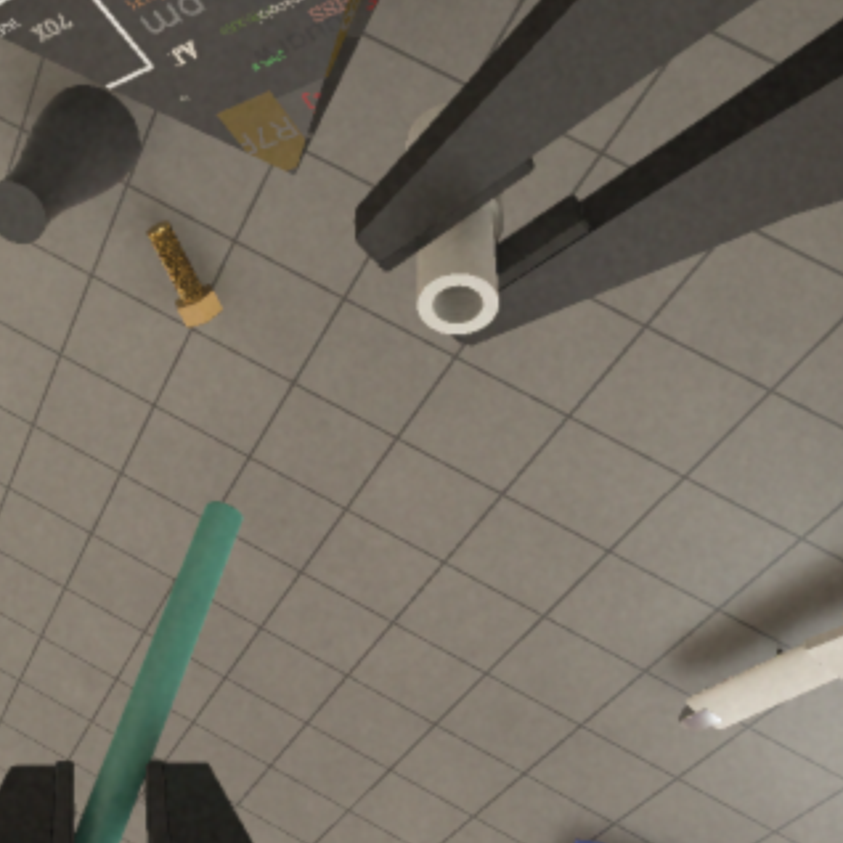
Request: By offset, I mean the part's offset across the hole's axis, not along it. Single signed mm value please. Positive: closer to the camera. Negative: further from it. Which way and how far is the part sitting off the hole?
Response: -19
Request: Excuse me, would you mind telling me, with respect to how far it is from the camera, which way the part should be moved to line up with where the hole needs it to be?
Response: Nearer the camera
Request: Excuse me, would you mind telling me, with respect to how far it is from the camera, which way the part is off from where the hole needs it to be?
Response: Too far from the camera
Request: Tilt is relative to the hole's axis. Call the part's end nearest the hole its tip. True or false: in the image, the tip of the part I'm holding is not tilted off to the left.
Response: True
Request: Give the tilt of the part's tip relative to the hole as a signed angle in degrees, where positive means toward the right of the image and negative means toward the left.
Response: +13°
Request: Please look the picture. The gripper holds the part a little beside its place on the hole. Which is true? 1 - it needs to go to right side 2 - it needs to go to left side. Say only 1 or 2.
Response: 1
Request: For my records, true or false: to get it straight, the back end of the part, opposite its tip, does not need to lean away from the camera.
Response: True
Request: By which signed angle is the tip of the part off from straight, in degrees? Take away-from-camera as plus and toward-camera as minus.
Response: -15°
